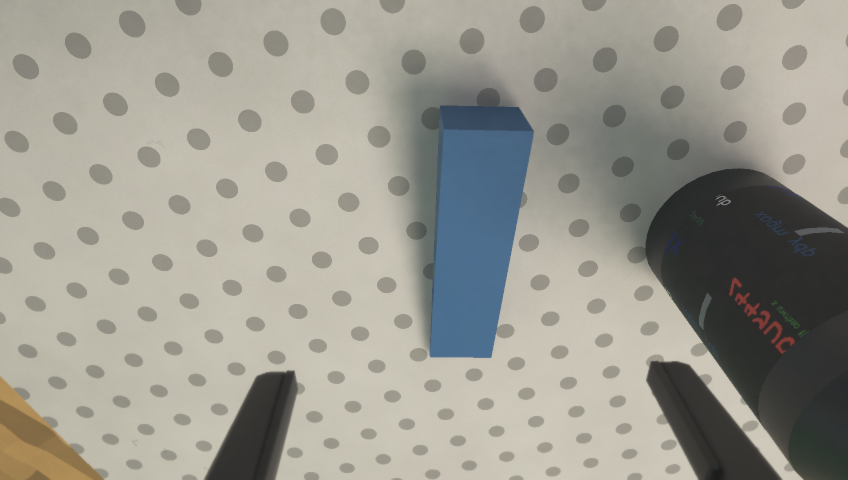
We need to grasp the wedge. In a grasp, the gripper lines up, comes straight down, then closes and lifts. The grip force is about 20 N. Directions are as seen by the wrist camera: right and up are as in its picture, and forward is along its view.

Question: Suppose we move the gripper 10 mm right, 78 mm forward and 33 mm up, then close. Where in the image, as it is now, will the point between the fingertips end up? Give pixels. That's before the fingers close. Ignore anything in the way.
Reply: (479, 224)

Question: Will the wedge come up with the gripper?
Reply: Yes
